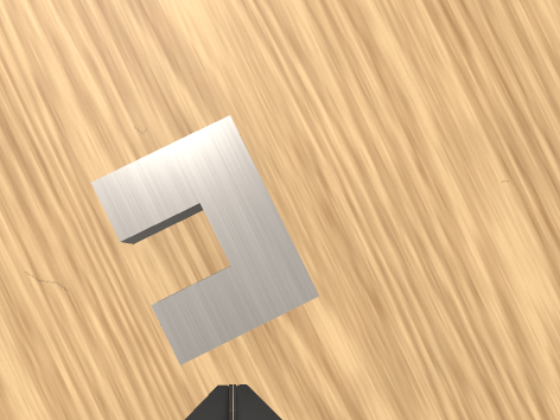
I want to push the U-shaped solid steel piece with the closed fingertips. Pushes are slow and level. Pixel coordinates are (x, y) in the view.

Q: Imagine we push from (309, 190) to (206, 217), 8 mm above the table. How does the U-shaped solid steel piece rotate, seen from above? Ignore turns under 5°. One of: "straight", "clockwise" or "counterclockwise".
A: counterclockwise

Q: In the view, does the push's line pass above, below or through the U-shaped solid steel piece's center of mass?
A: Above it

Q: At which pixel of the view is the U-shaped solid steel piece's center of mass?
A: (214, 237)

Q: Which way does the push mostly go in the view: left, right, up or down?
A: left
